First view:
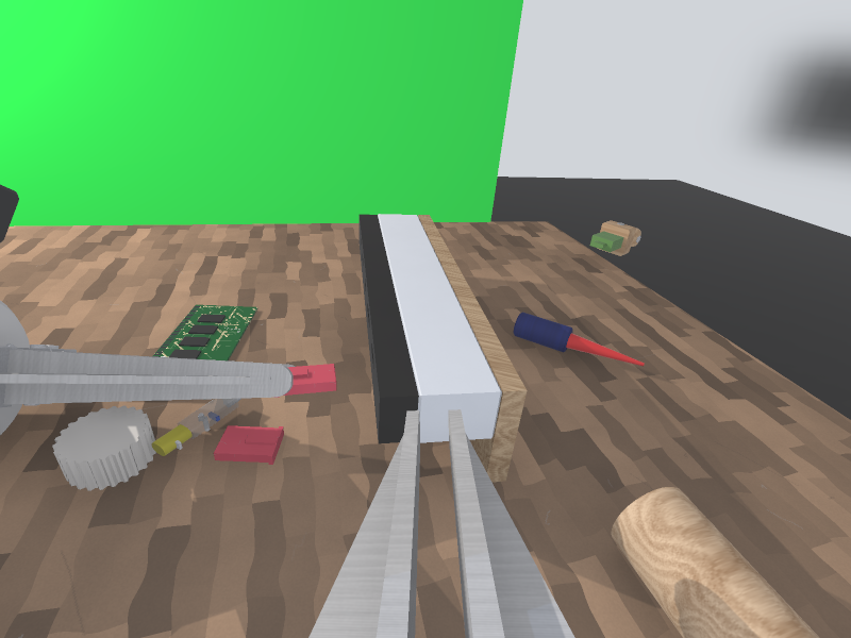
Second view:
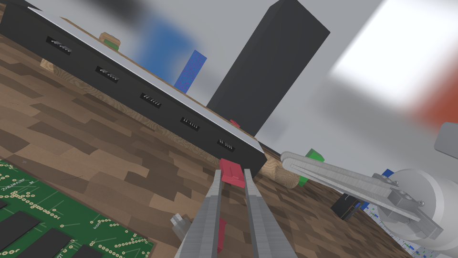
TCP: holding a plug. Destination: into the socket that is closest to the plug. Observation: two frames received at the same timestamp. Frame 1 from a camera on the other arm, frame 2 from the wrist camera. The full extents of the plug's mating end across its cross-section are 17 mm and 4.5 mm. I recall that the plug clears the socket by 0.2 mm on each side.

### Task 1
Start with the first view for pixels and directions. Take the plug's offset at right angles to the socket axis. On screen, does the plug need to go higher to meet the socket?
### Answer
Yes
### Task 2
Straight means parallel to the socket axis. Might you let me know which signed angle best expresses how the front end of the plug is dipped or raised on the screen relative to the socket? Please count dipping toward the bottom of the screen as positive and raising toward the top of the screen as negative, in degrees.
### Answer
-3°
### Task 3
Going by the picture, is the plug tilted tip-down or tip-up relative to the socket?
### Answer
tip-up
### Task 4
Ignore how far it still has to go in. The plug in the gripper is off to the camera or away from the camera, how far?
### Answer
To the camera, 2 mm.
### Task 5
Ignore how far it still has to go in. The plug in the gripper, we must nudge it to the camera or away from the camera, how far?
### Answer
Away from the camera, 2 mm.
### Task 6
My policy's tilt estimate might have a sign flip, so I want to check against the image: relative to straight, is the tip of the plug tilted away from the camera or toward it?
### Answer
The tip is tilted away from the camera.
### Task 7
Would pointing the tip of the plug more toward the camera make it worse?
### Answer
No
